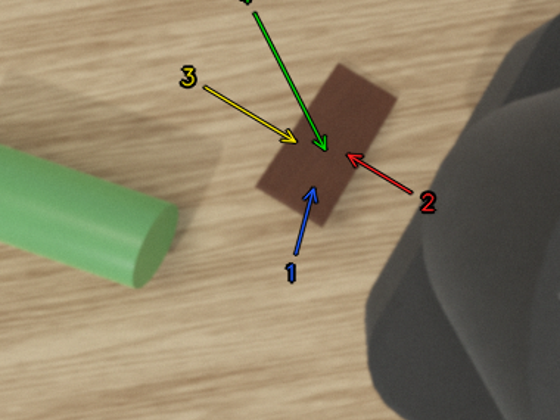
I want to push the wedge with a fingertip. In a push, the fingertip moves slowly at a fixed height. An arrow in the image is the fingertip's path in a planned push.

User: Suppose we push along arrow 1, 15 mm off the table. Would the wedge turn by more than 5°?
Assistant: No.
